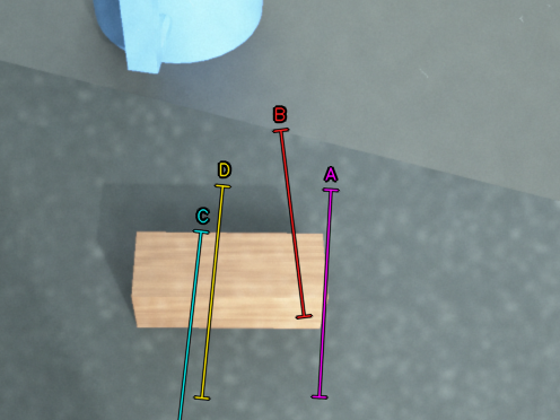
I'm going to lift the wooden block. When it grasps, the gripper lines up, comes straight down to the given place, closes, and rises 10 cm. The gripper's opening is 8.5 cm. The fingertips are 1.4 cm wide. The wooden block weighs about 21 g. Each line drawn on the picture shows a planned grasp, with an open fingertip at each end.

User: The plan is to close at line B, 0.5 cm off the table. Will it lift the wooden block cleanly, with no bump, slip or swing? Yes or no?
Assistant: No
